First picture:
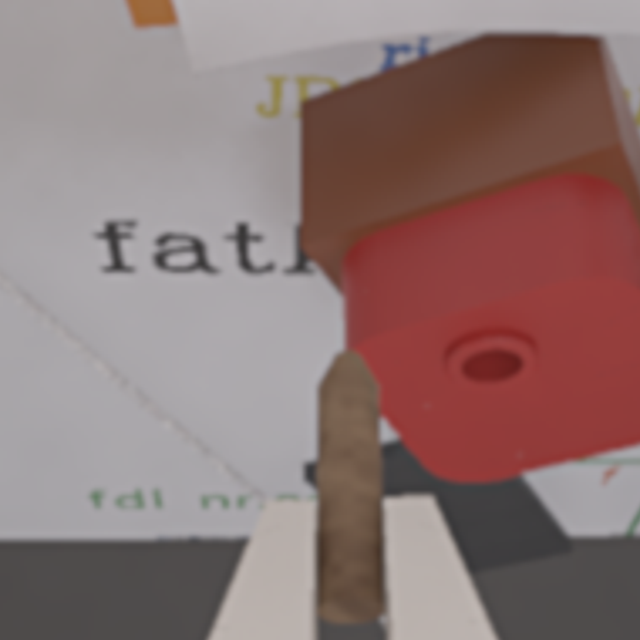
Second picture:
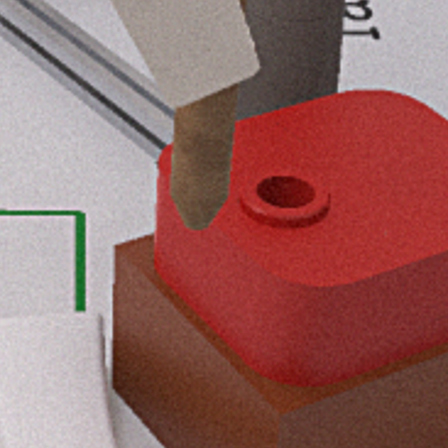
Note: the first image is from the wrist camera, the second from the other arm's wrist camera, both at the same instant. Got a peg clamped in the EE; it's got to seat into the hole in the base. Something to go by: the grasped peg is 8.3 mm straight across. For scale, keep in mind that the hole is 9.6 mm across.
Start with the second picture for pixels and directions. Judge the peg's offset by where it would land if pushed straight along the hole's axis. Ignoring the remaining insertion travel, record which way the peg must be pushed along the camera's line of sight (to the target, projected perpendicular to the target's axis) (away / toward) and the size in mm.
Away, 25.5 mm

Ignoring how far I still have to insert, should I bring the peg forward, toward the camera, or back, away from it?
I should bring it back.

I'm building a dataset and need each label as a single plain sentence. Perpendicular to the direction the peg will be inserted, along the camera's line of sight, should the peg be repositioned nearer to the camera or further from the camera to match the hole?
It should be repositioned further from the camera.

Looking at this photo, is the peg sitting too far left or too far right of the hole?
It's sitting too far left.
